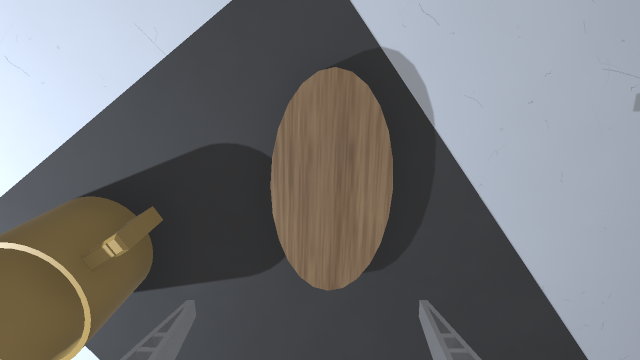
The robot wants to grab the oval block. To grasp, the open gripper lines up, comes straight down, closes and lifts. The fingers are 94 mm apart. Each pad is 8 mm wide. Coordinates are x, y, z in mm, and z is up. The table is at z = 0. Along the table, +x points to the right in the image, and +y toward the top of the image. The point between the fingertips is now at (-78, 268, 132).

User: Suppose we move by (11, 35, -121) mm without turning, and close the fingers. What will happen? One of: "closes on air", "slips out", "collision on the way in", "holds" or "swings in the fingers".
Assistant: holds

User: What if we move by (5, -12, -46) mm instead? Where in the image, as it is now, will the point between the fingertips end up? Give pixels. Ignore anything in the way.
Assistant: (321, 278)

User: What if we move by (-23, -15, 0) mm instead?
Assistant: (254, 337)
